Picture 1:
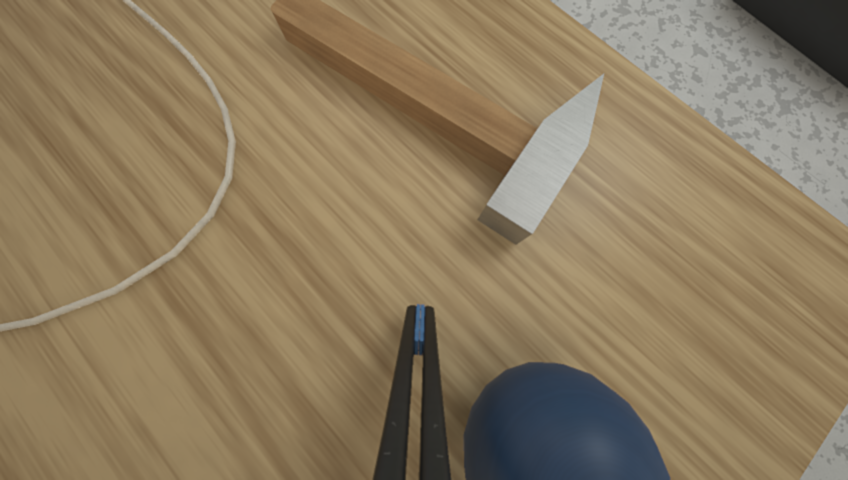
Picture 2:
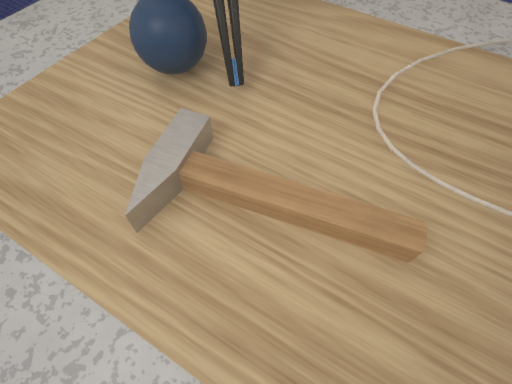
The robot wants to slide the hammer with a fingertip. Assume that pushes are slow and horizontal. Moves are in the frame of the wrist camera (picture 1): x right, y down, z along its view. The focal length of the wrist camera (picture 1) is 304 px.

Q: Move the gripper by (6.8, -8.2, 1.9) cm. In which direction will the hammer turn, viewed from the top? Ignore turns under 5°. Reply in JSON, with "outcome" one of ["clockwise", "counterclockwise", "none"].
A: {"outcome": "counterclockwise"}

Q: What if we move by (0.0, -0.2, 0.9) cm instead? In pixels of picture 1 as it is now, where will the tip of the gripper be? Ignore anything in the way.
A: (420, 304)

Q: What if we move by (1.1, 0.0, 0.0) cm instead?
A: (443, 311)
